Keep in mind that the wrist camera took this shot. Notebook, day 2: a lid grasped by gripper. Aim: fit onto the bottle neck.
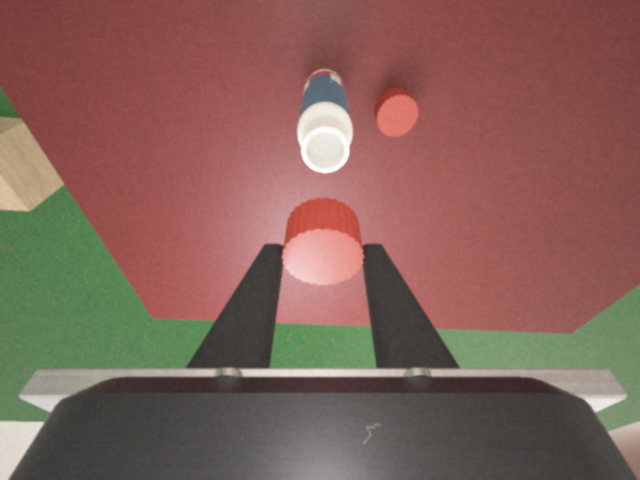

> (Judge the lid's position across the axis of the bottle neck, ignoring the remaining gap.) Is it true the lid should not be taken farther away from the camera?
Yes
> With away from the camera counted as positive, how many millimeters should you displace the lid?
-12 mm
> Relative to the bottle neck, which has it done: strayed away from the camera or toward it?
away
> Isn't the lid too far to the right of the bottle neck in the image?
No
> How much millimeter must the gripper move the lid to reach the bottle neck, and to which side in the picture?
1 mm to the right
